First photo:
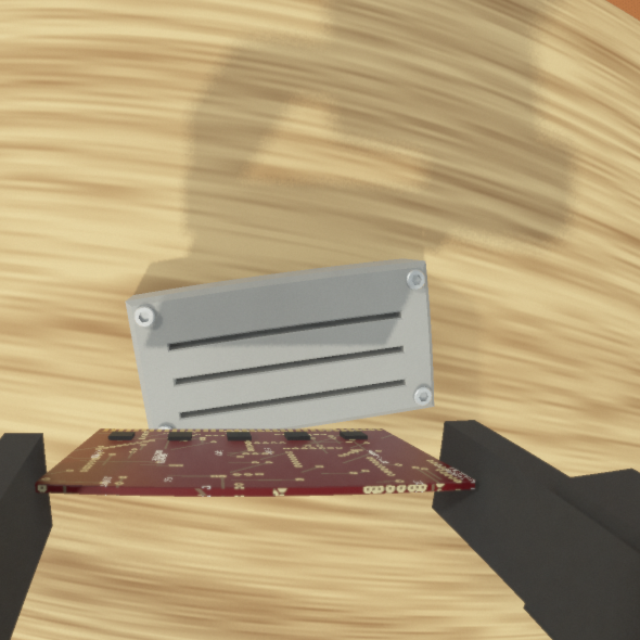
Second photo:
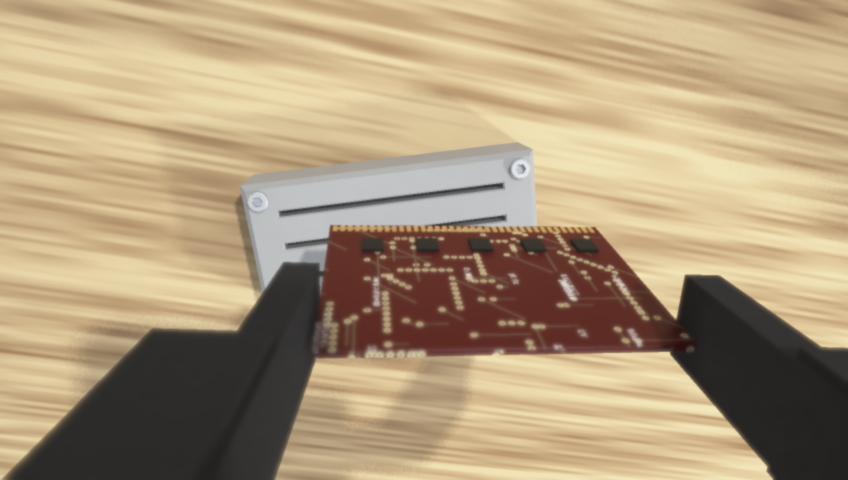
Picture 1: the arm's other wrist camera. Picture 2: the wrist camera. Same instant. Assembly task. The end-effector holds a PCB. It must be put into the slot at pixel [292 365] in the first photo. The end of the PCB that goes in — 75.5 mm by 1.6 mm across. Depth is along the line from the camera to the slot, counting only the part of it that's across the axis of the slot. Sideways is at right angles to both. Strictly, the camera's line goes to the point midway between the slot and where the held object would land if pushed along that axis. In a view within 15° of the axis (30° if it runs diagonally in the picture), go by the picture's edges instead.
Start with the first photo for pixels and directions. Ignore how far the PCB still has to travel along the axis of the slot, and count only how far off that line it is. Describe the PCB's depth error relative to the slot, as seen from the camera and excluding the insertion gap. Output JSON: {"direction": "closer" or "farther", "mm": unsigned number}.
{"direction": "farther", "mm": 1.6}

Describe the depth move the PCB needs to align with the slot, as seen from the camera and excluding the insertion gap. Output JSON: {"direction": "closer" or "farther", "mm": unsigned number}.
{"direction": "closer", "mm": 1.6}

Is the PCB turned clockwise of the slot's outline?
Yes.

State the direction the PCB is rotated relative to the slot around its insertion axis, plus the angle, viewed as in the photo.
clockwise, 8°

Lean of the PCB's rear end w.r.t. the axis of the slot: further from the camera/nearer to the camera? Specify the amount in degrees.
Nearer, 9°

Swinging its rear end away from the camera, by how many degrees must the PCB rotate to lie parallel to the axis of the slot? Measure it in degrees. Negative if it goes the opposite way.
9

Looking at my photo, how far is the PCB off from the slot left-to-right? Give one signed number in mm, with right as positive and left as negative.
-21.1 mm
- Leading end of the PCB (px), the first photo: (242, 432)
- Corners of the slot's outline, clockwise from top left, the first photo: (178, 378), (400, 346), (400, 352), (179, 384)
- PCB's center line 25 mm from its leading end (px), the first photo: (249, 451)
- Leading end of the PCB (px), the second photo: (465, 228)
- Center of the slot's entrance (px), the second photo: (396, 232)
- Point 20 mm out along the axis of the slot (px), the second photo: (398, 250)
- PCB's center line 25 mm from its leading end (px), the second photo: (482, 272)
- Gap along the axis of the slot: 32.8 mm
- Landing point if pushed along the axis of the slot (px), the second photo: (451, 202)
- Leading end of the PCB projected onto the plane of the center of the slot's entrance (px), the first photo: (235, 397)
